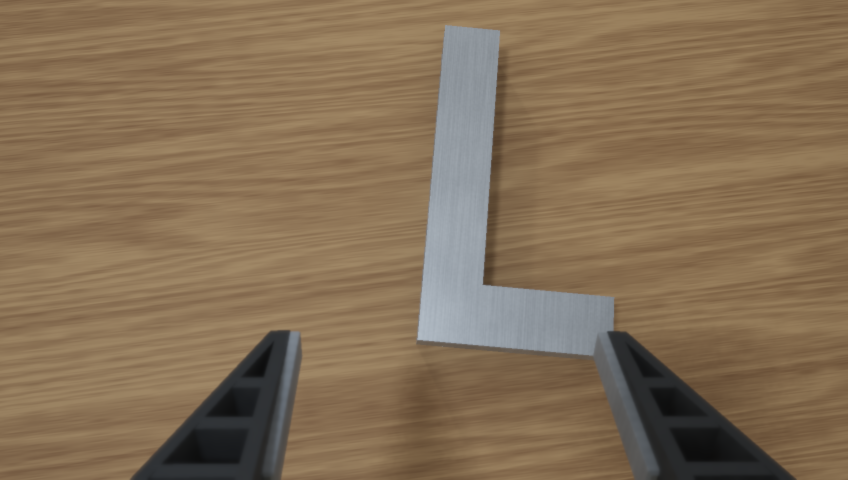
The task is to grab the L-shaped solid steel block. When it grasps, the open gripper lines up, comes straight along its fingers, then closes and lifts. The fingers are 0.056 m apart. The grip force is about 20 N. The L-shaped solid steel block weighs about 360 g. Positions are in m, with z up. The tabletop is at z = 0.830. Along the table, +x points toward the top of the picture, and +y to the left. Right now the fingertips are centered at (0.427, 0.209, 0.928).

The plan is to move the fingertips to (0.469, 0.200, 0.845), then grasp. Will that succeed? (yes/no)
yes
